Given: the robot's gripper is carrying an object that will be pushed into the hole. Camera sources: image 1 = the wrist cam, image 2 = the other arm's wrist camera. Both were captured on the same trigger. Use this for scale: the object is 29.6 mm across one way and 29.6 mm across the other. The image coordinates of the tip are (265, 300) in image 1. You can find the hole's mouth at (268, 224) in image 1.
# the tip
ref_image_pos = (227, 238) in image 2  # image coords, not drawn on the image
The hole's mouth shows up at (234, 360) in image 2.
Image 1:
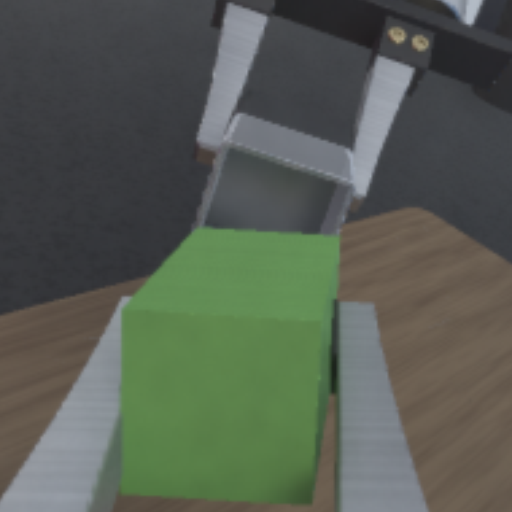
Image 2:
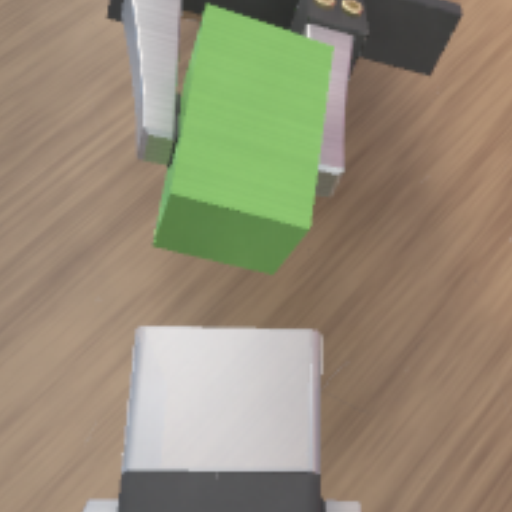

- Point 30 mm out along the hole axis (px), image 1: (257, 278)
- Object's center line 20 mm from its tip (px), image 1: (249, 338)
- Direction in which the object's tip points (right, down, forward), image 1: [0.01, -0.14, 0.99]
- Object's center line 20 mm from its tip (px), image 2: (240, 159)
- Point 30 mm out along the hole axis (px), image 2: (240, 233)
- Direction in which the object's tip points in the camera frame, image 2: [-0.10, 0.95, -0.29]
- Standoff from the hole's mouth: 30.9 mm
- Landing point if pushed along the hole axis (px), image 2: (220, 367)
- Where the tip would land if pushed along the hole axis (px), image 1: (276, 241)
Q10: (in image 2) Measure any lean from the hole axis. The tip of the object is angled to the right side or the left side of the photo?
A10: It is angled to the left side.
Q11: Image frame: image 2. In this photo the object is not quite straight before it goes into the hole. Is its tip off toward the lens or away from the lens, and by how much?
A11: Away from the lens, 6°
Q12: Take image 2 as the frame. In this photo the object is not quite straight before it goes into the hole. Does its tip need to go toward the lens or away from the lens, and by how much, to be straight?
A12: Toward the lens, 6°
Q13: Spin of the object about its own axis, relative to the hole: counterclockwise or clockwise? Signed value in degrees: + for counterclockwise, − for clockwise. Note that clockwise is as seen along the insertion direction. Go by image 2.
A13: 17
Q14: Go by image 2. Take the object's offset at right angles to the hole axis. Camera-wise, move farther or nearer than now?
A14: Nearer
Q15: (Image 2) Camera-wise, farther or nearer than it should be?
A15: Farther
